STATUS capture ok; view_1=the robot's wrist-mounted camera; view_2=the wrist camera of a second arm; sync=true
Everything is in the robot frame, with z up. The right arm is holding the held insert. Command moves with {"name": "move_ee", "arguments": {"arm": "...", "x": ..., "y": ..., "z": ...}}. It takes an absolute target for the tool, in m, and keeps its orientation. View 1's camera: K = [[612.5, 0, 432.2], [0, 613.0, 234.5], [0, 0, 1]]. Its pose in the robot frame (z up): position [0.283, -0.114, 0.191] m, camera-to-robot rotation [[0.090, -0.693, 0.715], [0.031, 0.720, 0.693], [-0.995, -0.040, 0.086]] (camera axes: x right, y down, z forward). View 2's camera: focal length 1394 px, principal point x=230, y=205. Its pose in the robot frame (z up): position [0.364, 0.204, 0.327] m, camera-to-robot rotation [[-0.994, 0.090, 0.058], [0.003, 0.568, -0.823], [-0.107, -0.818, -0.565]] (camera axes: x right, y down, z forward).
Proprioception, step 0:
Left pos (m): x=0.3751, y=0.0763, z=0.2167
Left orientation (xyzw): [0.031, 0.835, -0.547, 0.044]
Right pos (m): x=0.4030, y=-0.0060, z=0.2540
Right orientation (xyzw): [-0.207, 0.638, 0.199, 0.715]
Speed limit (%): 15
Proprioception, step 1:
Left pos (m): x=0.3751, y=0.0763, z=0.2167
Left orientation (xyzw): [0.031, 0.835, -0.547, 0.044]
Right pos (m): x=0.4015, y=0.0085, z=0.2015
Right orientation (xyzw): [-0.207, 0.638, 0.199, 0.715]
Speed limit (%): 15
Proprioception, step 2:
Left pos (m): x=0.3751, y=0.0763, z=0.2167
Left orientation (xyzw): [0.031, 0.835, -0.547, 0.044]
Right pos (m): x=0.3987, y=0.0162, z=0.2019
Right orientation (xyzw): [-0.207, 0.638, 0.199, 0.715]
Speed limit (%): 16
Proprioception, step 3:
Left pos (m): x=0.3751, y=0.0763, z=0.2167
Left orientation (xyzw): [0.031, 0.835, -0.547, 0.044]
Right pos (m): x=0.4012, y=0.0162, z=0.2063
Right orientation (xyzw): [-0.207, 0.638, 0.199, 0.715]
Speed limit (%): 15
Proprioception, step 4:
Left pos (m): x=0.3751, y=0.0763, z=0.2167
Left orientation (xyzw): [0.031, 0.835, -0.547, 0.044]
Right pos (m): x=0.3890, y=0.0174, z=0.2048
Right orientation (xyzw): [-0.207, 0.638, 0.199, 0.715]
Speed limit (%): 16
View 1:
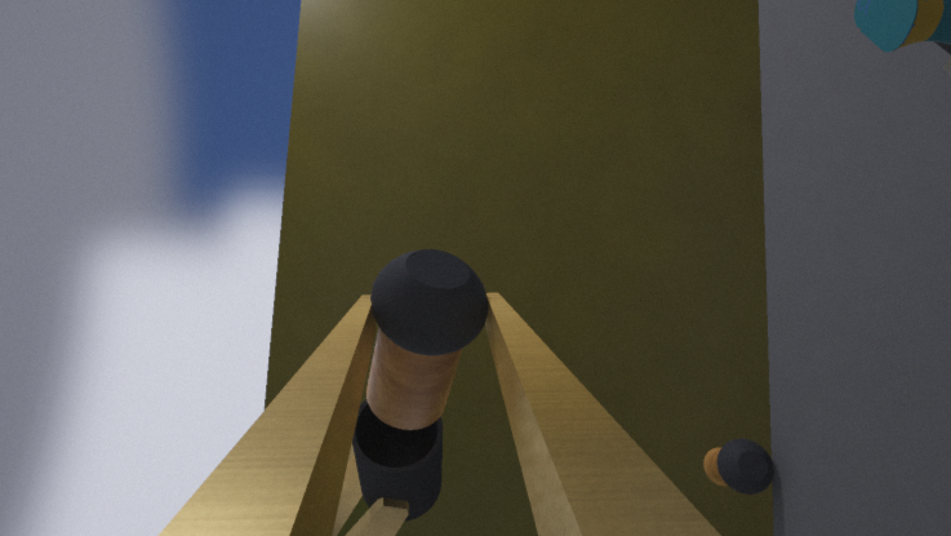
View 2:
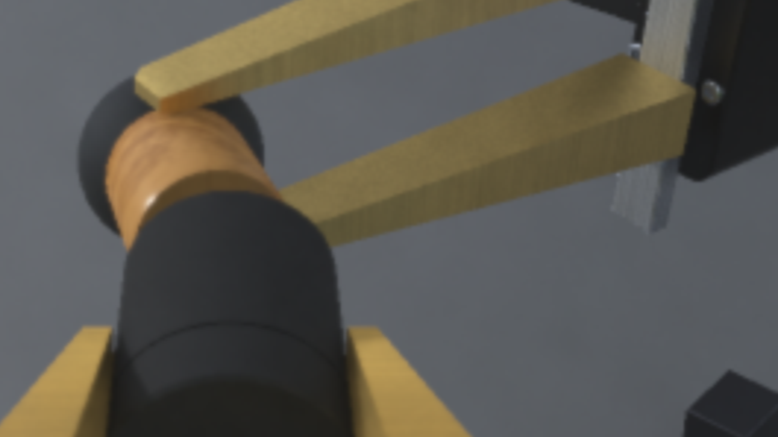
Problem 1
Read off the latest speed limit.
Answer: 16%
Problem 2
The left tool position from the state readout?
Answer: x=0.3751, y=0.0763, z=0.2167
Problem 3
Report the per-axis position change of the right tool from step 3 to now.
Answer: x=-0.0122, y=0.0012, z=-0.0015
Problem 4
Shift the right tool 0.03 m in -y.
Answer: {"name": "move_ee", "arguments": {"arm": "right", "x": 0.3890, "y": -0.0126, "z": 0.2048}}
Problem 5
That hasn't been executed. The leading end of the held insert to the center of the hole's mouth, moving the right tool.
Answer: {"name": "move_ee", "arguments": {"arm": "right", "x": 0.3864, "y": 0.0299, "z": 0.2079}}
